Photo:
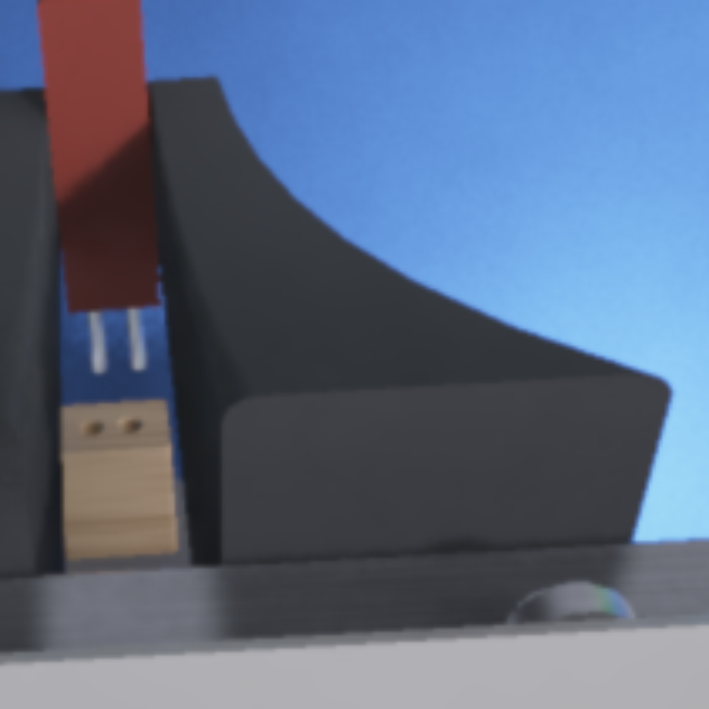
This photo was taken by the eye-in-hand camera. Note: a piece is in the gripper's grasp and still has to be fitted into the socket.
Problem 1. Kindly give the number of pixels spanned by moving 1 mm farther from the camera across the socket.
6.6
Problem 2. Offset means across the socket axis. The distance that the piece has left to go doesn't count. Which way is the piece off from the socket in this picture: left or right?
right
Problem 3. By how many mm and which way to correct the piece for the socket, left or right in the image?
1.3 mm left
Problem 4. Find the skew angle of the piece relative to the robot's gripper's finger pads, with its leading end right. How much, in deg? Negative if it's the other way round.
1.0
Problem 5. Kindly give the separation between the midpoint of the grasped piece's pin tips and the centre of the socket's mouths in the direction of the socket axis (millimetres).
6.5
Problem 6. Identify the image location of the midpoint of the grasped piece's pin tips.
(119, 366)
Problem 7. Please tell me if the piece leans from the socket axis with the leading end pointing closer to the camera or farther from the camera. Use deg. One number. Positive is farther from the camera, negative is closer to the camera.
0.5
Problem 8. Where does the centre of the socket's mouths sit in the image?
(110, 426)
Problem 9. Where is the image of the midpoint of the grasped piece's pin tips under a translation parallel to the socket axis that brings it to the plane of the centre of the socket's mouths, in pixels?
(124, 426)
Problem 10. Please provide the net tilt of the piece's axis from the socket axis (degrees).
0.5
